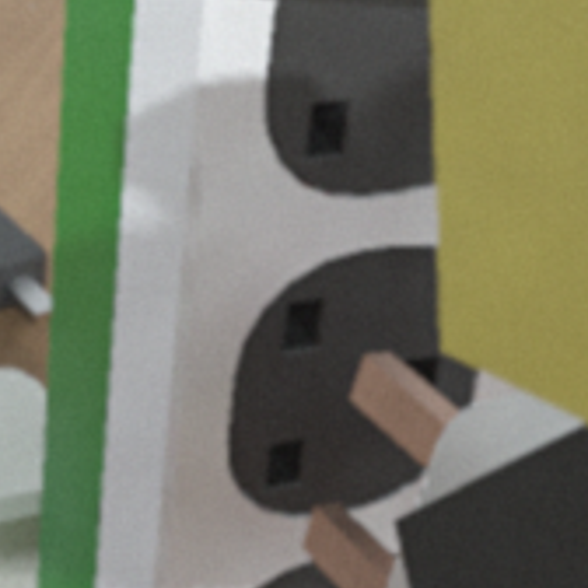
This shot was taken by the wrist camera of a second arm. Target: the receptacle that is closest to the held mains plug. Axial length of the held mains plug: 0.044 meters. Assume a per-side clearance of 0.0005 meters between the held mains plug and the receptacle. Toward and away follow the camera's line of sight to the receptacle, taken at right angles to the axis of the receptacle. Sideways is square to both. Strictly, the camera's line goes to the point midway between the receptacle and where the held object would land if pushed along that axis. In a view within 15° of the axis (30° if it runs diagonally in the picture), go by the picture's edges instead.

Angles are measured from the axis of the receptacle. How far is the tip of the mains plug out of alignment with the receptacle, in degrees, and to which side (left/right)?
8 degrees, left
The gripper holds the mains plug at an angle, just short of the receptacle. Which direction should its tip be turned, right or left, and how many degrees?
Right, 8 degrees
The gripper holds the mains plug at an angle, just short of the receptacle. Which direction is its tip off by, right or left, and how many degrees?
Left, 8 degrees
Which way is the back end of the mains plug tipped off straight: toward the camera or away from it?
The back end is tipped away from the camera.
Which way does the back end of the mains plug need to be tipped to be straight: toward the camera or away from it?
The back end needs to be tipped toward the camera.
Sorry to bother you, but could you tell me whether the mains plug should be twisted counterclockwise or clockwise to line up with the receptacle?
Counterclockwise
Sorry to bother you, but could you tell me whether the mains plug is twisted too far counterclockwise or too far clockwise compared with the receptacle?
Clockwise
